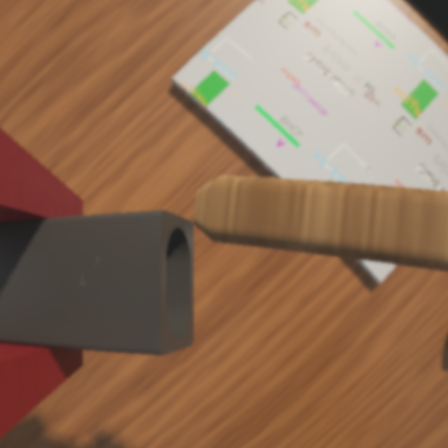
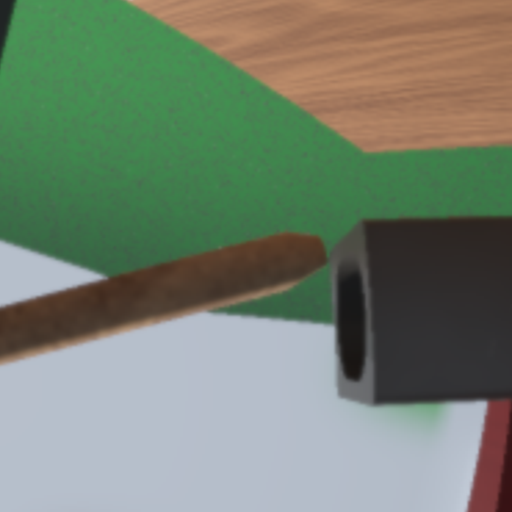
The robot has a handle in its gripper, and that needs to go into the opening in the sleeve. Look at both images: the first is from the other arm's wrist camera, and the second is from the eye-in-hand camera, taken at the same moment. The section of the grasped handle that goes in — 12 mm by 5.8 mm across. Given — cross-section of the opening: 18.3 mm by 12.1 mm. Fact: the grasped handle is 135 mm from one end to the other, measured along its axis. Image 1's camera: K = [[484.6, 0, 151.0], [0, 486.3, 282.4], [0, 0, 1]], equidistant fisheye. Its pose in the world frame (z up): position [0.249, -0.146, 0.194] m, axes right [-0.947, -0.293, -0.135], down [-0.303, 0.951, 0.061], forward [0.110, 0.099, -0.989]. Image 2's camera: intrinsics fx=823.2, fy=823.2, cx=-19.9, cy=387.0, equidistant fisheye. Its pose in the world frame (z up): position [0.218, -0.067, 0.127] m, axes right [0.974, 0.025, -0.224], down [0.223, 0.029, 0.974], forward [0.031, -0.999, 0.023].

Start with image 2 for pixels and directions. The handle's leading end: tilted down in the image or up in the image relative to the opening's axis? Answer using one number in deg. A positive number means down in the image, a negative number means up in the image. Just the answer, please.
-11

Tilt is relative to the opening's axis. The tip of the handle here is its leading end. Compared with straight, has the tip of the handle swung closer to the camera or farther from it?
farther

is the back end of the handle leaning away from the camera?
no

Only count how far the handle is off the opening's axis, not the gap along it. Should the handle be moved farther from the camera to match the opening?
No

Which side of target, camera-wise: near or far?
Far.
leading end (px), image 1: (199,207)
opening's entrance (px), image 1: (179,283)
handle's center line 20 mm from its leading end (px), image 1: (304,215)
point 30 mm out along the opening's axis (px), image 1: (365,283)
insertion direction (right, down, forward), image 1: [-0.92, 0.00, 0.39]
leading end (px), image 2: (317,253)
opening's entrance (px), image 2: (349,318)
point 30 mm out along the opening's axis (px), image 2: (49,333)
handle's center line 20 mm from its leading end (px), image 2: (151,296)
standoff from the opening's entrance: 1.0 mm
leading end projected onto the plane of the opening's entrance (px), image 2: (325,253)
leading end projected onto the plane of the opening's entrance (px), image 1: (194,207)

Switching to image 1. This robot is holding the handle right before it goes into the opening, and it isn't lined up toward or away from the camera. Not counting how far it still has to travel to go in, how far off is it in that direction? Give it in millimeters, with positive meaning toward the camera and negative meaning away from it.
-9.4 mm

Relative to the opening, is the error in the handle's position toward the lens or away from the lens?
Away from the lens
